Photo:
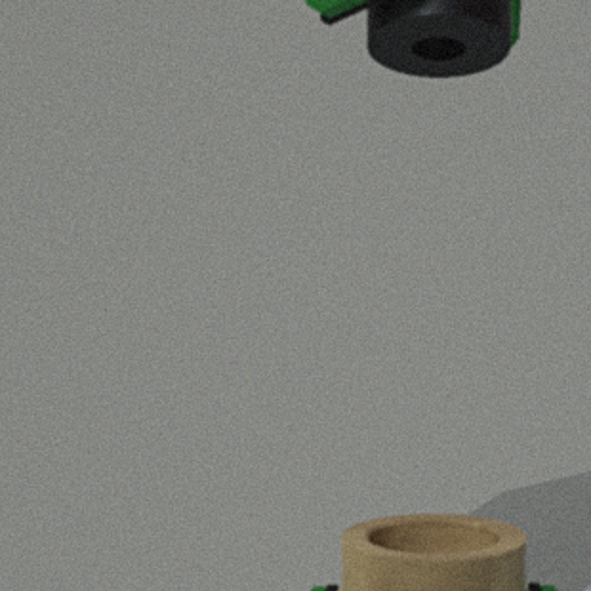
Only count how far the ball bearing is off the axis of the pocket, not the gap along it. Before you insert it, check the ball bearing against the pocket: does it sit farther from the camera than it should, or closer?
Closer
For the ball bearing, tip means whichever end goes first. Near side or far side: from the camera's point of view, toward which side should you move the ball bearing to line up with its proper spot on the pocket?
Far side
